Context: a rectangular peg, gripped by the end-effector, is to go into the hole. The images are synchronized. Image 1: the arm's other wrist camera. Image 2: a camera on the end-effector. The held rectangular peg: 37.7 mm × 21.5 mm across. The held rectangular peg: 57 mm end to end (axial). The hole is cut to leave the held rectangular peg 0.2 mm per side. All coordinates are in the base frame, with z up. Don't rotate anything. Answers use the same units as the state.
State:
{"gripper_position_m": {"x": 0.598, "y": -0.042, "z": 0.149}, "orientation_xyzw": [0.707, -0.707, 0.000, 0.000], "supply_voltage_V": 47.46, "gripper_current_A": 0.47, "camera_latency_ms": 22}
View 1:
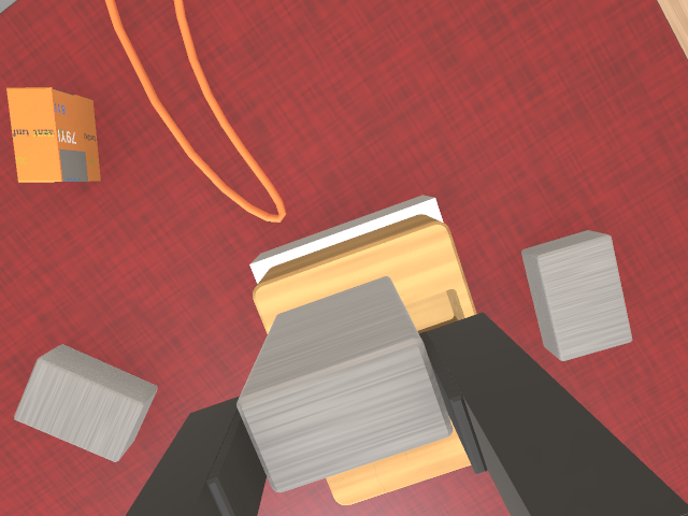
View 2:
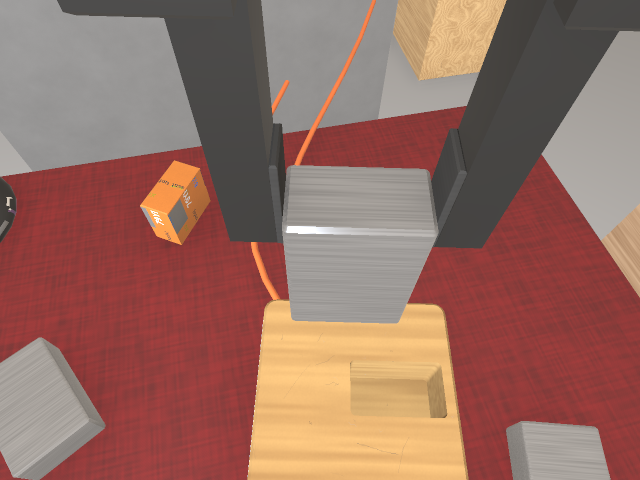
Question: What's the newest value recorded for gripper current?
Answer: 0.47 A

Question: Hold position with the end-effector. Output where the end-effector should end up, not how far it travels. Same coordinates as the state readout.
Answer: {"x": 0.598, "y": -0.042, "z": 0.149}
